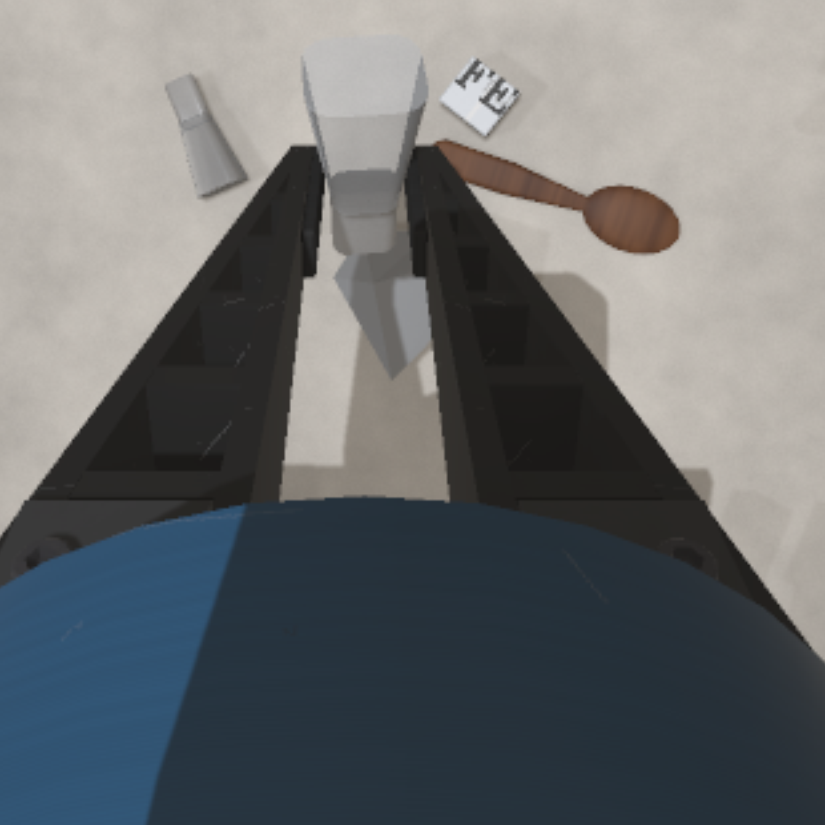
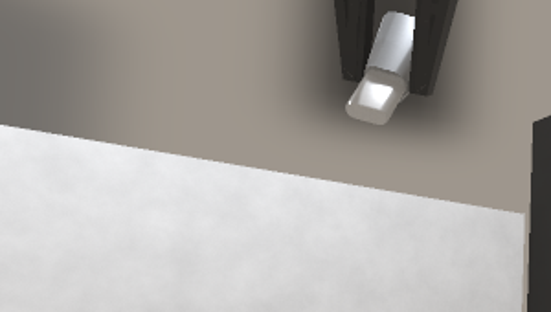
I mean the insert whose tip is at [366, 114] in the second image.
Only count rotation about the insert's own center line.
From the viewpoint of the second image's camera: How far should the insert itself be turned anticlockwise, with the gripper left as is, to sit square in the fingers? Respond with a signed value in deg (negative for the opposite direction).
5
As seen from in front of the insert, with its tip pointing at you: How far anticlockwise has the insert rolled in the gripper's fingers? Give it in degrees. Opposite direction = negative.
-5
